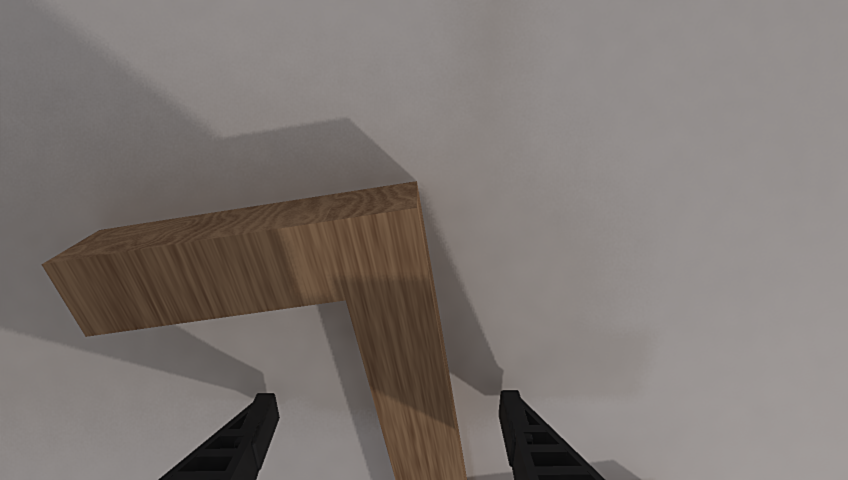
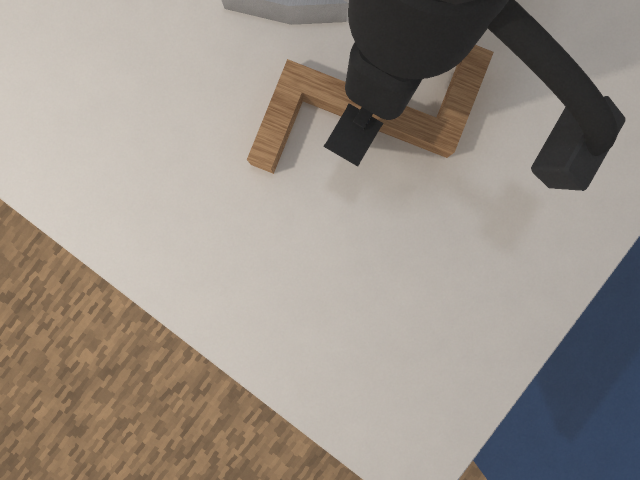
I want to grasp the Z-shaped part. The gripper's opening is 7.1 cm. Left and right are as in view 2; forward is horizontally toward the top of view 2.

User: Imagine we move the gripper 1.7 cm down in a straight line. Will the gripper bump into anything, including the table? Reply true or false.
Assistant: true
